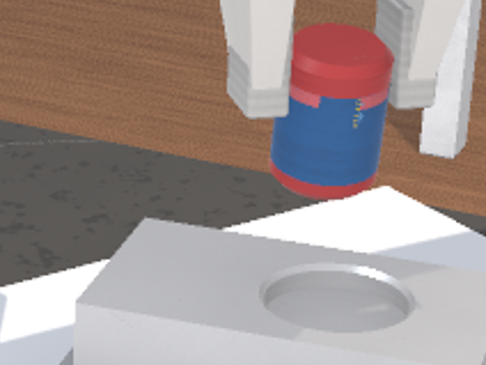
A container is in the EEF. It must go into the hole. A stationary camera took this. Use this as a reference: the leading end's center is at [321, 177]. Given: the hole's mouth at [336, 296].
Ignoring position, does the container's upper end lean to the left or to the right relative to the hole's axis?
Right

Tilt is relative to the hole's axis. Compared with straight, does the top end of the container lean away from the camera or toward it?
toward

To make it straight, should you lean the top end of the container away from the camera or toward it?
away

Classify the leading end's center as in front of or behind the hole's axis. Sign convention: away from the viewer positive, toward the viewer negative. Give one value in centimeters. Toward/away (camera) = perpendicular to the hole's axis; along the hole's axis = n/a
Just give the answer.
0.16

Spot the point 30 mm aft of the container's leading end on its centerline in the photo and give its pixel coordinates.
[338, 52]

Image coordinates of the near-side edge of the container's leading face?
[319, 199]

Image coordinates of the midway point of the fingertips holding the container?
[330, 100]

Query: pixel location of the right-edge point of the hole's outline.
[410, 302]

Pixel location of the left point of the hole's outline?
[264, 291]

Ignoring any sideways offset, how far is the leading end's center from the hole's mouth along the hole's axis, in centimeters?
2.75 cm

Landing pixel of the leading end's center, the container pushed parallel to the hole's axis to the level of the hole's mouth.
[313, 291]
